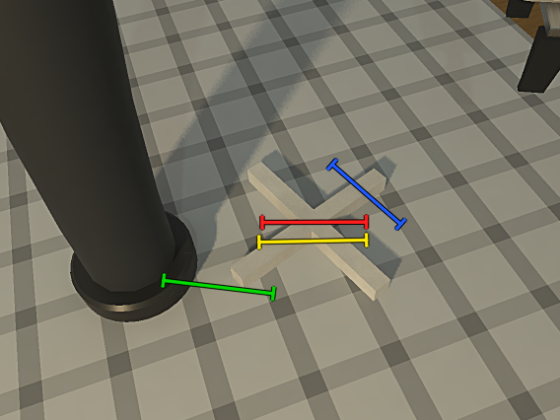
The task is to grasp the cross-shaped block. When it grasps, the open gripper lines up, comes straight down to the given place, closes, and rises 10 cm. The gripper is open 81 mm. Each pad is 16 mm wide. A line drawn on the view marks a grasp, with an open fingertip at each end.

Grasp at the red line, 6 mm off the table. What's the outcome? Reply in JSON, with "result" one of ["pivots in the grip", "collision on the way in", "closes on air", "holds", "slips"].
{"result": "holds"}
